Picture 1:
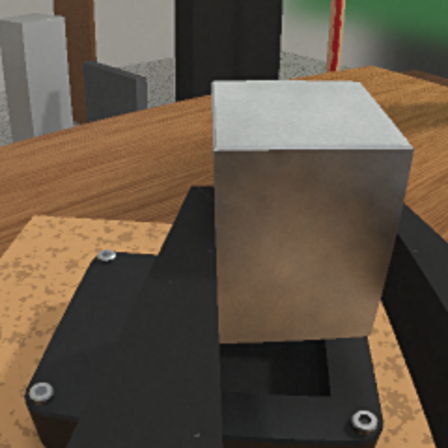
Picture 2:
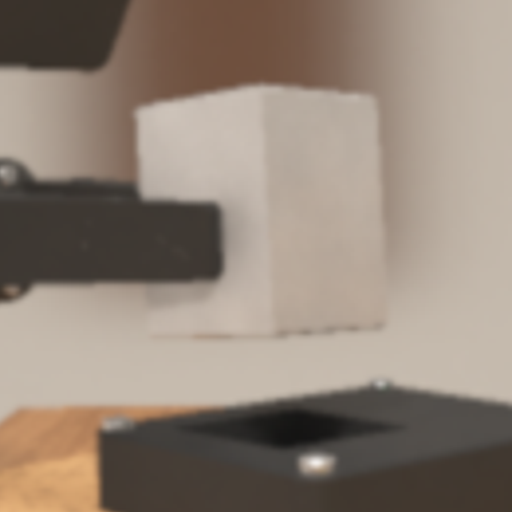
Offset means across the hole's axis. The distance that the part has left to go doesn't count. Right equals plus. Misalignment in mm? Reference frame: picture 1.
5 mm
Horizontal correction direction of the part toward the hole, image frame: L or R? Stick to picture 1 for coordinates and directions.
L
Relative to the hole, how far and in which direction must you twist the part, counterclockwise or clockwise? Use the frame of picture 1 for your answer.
Twist it 6° clockwise.
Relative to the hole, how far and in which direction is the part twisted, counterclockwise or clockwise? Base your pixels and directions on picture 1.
It's twisted 6° counterclockwise.
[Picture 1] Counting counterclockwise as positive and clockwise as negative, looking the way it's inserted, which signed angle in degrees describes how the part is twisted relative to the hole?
6°
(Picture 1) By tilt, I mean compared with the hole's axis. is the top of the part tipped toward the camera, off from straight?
yes
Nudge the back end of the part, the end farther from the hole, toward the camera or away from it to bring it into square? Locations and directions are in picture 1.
Away from it
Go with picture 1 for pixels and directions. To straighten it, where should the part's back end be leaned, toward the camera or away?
It should be leaned away from the camera.
